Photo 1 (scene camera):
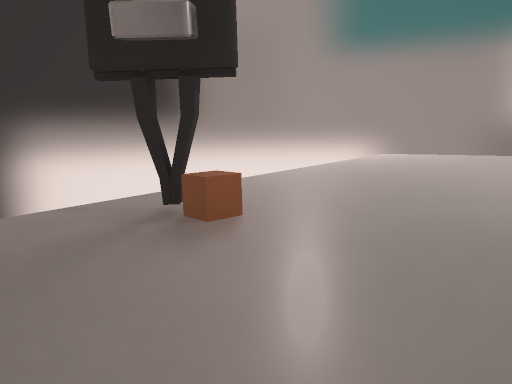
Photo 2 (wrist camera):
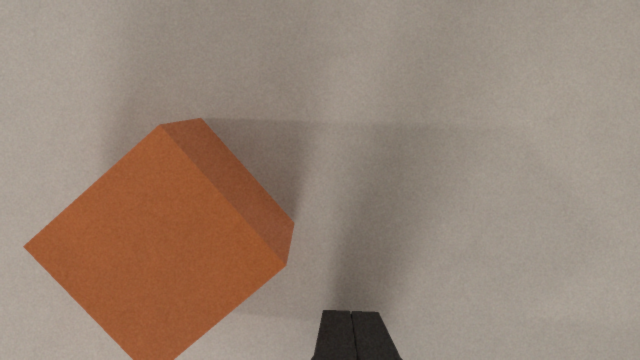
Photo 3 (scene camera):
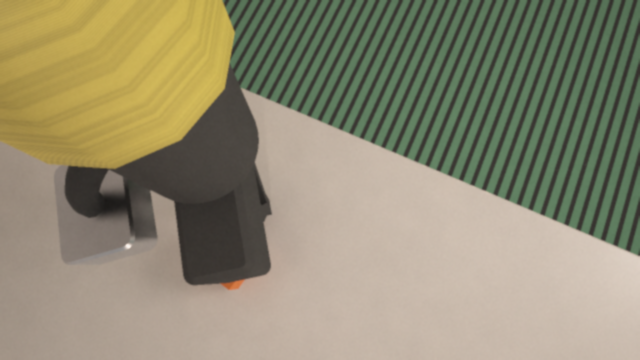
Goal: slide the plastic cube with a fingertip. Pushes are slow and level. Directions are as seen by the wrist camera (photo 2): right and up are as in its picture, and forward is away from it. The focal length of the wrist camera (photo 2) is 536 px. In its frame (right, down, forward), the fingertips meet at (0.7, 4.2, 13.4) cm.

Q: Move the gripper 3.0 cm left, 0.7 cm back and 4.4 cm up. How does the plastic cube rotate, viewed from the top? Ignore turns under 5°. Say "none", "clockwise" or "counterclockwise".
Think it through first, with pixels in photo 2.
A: The push goes from (349, 347) to (225, 169).
In photo 2, it goes mostly up.
The center of mass is at (179, 233). Projected to the push's height, it's at (191, 221).
The push's line passes right of the center of mass.
Pushing up, right of the center of mass, turns it counterclockwise.
Answer: counterclockwise

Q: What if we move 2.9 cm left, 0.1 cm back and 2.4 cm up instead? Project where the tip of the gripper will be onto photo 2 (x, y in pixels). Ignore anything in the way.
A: (232, 251)
